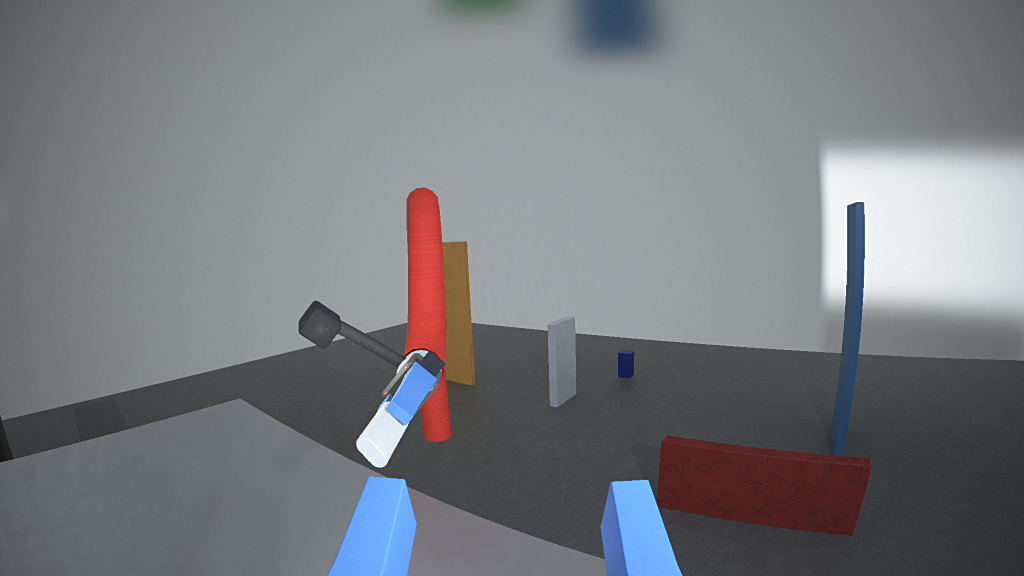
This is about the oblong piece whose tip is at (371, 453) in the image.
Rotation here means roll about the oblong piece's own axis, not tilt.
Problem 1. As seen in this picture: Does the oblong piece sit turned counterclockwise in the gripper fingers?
No

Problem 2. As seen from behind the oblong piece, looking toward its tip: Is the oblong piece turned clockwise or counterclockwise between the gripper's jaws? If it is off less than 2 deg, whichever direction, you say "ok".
Counterclockwise
